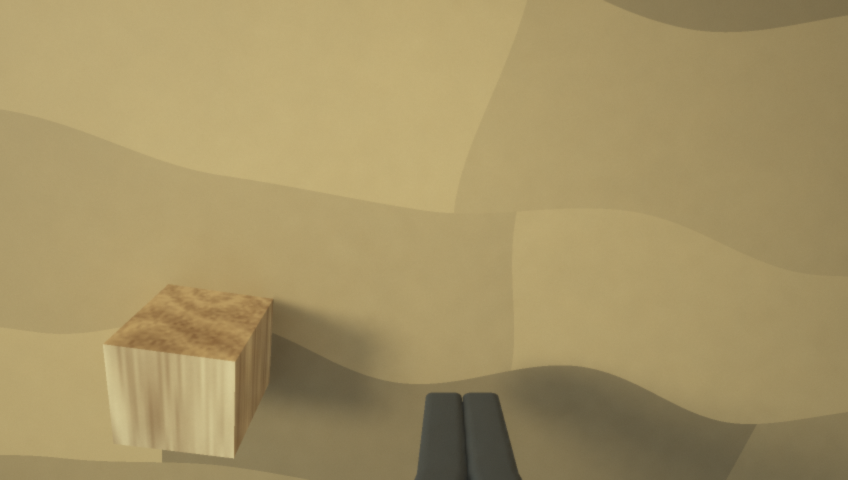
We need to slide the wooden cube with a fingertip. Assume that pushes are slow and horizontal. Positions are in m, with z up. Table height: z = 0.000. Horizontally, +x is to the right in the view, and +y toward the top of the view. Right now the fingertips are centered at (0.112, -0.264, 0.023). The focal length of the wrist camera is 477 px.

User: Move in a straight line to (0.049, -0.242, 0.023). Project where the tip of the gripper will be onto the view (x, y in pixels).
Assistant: (210, 340)

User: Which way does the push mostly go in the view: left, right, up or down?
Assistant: left

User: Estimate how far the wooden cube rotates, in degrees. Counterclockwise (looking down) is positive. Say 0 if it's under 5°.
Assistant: 33

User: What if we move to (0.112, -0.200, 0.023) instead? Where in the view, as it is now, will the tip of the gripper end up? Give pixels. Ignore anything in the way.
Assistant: (469, 175)

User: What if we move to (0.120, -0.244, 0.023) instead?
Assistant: (493, 345)
